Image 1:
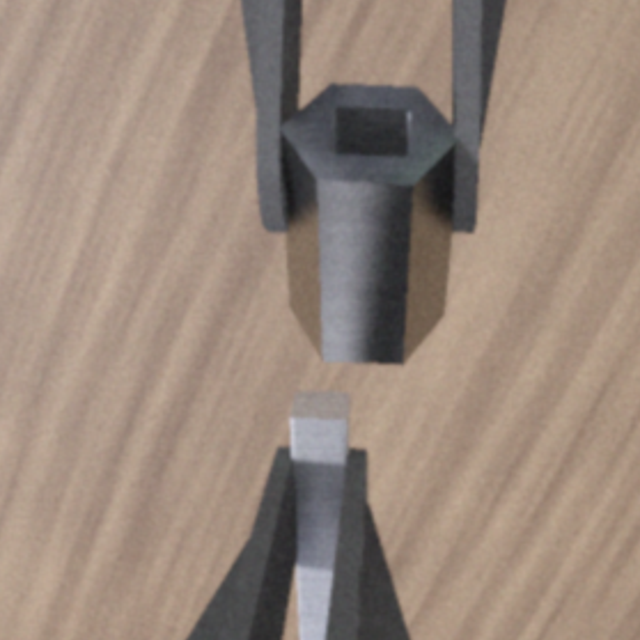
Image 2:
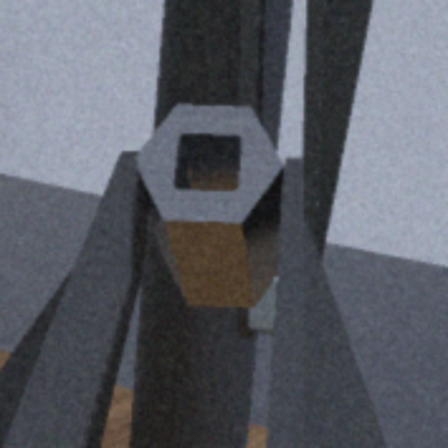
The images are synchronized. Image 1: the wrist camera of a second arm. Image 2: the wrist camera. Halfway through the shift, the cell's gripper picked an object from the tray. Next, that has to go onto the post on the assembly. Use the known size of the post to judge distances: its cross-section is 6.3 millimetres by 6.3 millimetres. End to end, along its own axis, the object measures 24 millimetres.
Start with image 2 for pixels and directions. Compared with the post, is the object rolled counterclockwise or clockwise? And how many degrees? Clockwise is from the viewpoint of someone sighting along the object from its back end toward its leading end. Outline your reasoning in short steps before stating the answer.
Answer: Across its leading end, its midline runs from x=164, y=252 to x=286, y=257
Matched to the post, that would run from x=164, y=253 to x=286, y=256
So it's rolled about 1° clockwise
Answer: Clockwise, 1°
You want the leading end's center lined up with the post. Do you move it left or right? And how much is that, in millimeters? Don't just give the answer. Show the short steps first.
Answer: Leading end at x=225, y=255, post at x=273, y=305
Gap along the axis ≈ 14.4 mm
Pushed straight on, it lands at x=233, y=257
Its miss has a component of 39.6 px left
Scale that way ≈ 7.55 px/mm
Offset = 39.6 / 7.55 = 5.2 mm
Answer: Right, 5.2 mm
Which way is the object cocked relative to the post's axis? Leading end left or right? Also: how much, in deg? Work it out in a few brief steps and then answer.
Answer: Leading end at x=225, y=255
20 mm back along its center line: x=211, y=179
If it were straight, that would be at x=211, y=251
The difference has a component of 1.5 px left
At about 9.42 px/mm, that's 1.5 / 9.42 = 0.2 mm
Its back end leans asin(0.2 / 20) = 1° that way, so its leading end points right
Answer: Right, 1°
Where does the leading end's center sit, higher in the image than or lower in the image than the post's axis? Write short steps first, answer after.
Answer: Leading end at x=225, y=255, post at x=273, y=305
Gap along the axis ≈ 14.4 mm
Pushed straight on, it lands at x=233, y=257
Its miss has a component of 47.6 px up in the image
Scale that way ≈ 7.51 px/mm
Offset = 47.6 / 7.51 = 6.3 mm
Answer: Higher
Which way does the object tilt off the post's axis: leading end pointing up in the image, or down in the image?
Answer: Down
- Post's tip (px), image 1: x=320, y=405
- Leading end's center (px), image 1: x=367, y=313
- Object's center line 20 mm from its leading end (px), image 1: x=369, y=164
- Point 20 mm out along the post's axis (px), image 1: x=318, y=239
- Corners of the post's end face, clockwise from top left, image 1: x=295, y=390, x=349, y=391, x=347, y=419, x=289, y=418
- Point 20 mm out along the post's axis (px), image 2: x=266, y=308
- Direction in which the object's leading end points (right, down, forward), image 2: [0.01, 0.49, 0.87]
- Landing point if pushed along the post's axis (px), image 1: x=366, y=434
